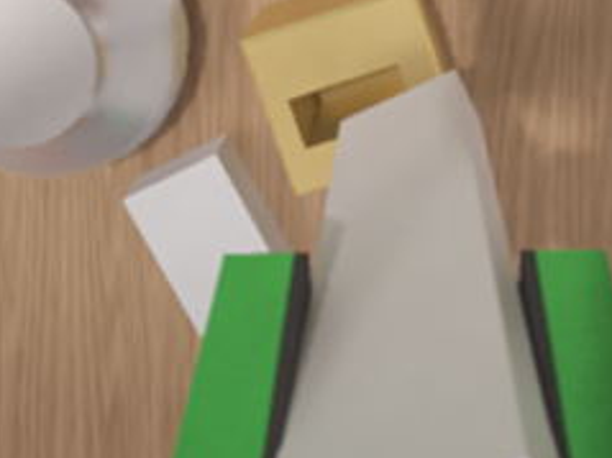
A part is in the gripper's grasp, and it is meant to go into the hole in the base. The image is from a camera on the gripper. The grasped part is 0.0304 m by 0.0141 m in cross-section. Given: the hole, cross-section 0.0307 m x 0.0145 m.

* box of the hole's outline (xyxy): [286, 63, 415, 149]
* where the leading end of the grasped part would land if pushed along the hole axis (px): [409, 95]
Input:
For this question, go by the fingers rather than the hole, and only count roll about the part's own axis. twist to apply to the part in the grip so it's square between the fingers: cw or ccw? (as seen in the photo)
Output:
cw
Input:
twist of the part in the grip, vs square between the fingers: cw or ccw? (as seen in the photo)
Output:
ccw
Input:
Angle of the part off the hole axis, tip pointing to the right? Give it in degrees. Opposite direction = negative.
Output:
0
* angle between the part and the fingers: 19 degrees
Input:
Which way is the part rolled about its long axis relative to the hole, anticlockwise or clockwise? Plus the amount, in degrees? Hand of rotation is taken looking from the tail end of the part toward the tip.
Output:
anticlockwise, 7 degrees
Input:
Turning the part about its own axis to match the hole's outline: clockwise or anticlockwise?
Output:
clockwise
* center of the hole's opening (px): [351, 106]
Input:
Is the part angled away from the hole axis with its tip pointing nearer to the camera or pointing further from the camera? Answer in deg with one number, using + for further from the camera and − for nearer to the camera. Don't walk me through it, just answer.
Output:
-1
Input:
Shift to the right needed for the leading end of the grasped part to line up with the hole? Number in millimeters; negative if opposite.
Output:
-15
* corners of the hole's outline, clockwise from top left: [286, 99], [398, 63], [415, 113], [305, 149]
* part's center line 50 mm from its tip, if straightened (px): [414, 240]
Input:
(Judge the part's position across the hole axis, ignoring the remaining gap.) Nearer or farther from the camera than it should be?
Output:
nearer
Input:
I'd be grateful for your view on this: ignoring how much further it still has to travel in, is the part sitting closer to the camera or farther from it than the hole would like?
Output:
closer
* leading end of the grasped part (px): [410, 120]
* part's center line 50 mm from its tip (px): [413, 242]
